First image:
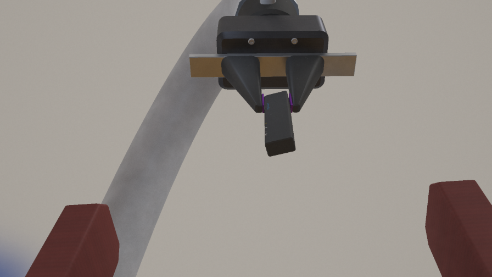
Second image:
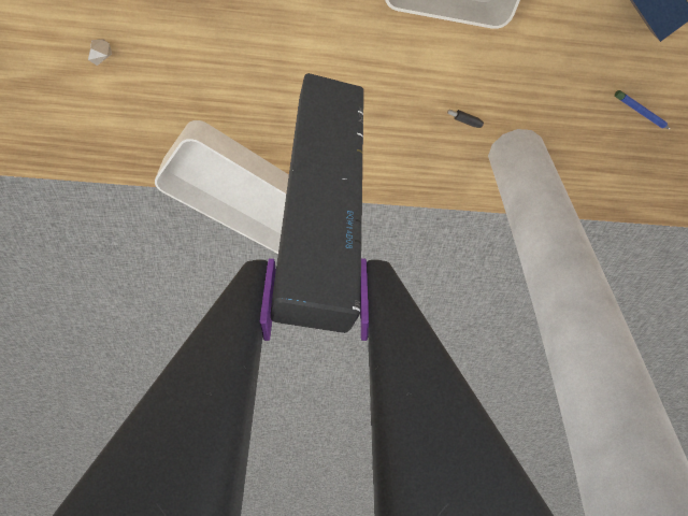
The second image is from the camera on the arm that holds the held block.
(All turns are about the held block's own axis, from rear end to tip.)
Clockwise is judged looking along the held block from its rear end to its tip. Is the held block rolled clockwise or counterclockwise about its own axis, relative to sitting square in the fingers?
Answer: clockwise
